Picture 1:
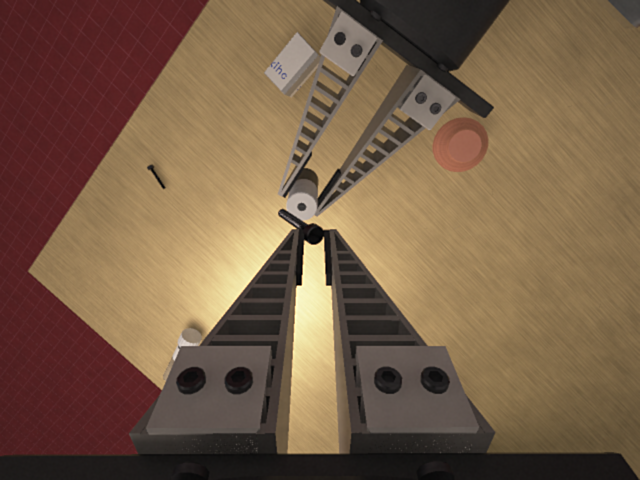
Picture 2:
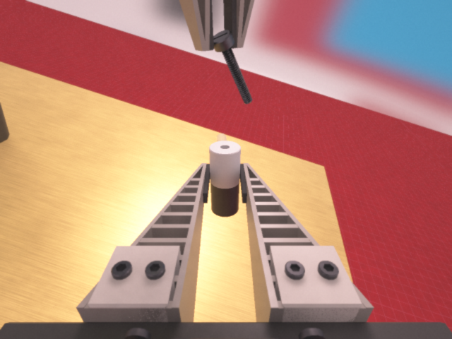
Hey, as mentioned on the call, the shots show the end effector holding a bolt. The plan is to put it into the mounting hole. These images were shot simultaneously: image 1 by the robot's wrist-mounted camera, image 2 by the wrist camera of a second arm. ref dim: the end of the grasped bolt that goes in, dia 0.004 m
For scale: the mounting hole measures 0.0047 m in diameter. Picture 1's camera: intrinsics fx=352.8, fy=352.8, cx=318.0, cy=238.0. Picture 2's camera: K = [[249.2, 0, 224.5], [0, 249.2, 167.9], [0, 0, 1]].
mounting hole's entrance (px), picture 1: [301, 207]
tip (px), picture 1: [281, 212]
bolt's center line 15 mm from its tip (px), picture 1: [297, 223]
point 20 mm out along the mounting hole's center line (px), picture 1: [299, 225]
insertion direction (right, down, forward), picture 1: [0.02, -0.49, 0.87]
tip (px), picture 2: [248, 101]
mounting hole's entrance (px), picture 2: [224, 147]
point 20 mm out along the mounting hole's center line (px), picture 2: [224, 106]
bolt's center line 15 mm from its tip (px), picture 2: [235, 72]
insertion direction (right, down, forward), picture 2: [0.00, 0.86, 0.51]
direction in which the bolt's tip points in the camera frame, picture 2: [0.39, 0.56, 0.73]
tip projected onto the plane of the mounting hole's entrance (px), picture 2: [245, 149]
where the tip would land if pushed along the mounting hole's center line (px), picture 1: [286, 192]
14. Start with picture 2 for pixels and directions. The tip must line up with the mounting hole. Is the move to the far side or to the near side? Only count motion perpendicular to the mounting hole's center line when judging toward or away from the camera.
far side
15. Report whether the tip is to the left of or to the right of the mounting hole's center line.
right
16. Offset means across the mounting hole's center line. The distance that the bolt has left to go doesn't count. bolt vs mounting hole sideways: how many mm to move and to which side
10.2 mm, left
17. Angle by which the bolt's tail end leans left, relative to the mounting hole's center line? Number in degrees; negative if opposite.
+22
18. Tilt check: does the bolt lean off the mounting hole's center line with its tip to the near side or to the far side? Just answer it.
far side
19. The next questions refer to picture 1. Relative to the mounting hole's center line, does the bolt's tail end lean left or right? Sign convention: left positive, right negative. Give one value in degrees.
-29
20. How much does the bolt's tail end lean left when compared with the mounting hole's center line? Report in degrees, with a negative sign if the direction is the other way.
-29
